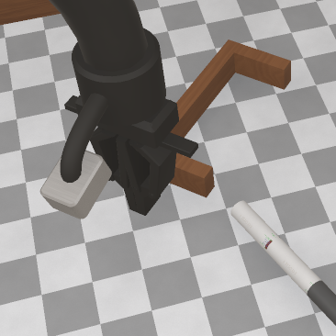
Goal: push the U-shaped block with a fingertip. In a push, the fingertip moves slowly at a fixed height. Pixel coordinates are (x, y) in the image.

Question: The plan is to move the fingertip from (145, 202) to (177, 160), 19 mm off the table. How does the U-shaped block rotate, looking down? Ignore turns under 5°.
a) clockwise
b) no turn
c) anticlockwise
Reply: b
